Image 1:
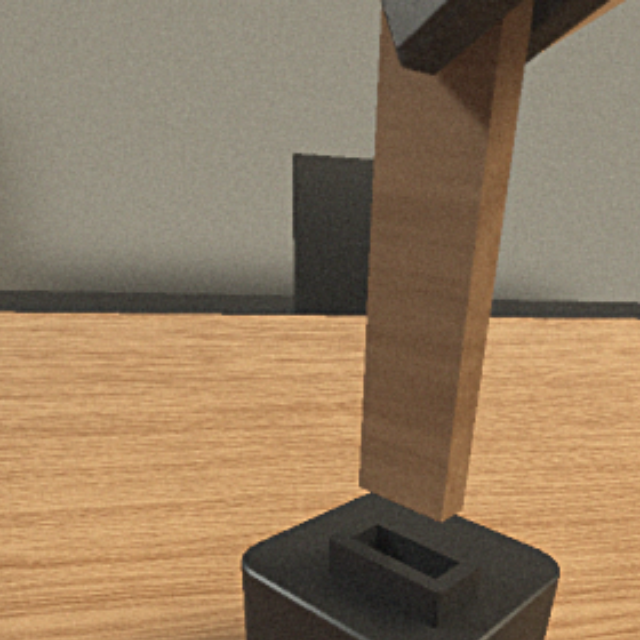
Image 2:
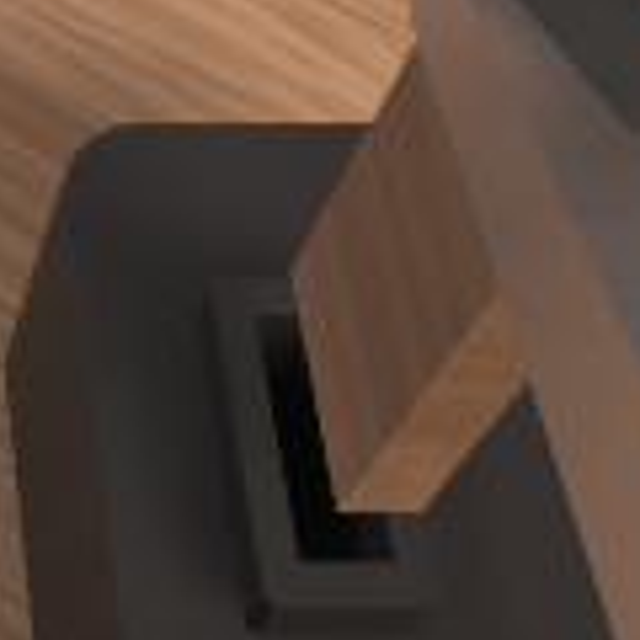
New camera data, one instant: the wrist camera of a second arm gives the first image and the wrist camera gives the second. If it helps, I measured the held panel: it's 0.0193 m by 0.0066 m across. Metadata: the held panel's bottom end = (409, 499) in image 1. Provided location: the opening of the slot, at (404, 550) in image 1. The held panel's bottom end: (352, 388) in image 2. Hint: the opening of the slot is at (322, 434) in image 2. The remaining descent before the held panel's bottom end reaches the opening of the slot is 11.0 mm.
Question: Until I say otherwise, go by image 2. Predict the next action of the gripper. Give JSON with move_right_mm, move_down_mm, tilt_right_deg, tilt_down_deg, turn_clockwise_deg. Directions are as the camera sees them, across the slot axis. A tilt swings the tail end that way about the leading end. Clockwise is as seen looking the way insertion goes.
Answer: {"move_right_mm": 0.0, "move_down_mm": 0.0, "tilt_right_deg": 0, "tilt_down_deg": 0, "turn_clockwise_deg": 0}
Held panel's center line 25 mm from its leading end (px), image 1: (421, 363)
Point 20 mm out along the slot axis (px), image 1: (413, 453)
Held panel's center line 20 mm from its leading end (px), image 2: (415, 293)
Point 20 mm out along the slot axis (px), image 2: (379, 347)
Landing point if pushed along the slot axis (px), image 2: (322, 434)
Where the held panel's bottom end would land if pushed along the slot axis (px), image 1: (404, 550)

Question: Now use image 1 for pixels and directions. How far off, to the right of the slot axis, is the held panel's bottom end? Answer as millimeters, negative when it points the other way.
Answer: 0

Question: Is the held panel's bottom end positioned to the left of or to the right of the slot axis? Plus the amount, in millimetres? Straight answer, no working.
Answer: 0 mm
